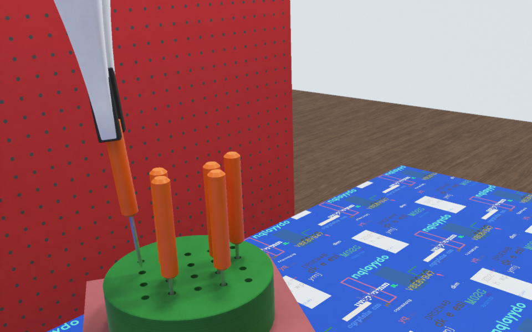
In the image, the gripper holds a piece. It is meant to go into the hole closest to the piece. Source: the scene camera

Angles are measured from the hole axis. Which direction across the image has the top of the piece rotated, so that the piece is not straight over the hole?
Left

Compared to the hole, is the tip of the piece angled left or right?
Right.

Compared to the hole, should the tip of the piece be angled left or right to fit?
Left.
